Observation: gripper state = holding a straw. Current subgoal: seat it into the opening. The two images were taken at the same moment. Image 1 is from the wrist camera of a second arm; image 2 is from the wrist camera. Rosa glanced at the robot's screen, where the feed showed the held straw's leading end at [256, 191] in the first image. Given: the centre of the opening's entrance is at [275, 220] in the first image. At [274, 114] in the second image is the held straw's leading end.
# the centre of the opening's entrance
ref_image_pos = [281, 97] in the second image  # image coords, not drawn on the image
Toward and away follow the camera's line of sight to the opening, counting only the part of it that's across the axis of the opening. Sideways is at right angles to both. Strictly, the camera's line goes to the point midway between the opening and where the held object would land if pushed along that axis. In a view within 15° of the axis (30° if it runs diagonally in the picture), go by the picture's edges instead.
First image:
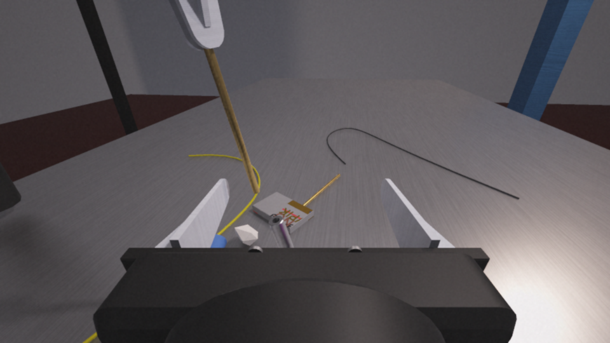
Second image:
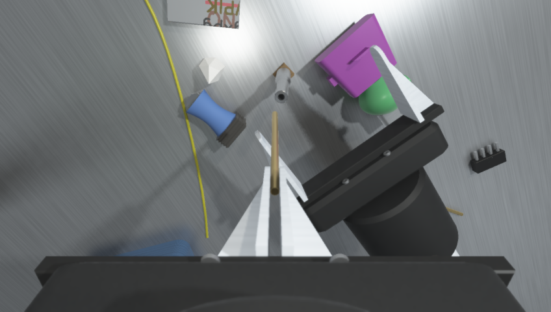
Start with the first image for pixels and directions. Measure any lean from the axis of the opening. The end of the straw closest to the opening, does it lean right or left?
It leans left.

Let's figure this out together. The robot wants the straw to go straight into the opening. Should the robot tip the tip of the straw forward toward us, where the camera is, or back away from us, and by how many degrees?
Forward toward us, 2 degrees.

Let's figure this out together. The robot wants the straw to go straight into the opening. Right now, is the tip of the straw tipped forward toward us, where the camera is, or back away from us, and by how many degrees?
Back away from us, 2 degrees.
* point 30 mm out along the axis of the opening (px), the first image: [261, 183]
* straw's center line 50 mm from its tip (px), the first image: [229, 112]
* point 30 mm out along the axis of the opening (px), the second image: [279, 112]
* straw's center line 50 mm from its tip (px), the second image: [274, 147]
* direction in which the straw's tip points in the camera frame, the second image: [0.00, -0.48, 0.88]
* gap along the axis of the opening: 25 mm
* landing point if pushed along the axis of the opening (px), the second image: [276, 101]
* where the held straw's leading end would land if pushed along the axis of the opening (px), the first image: [269, 222]
